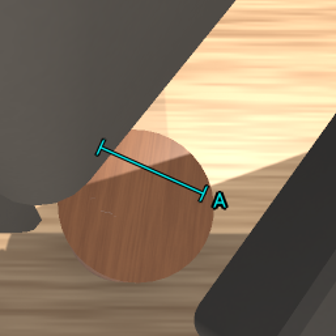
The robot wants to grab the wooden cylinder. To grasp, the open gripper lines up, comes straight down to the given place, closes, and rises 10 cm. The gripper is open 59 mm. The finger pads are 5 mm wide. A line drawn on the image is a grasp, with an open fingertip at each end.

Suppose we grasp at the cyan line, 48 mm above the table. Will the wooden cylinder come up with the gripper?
No.
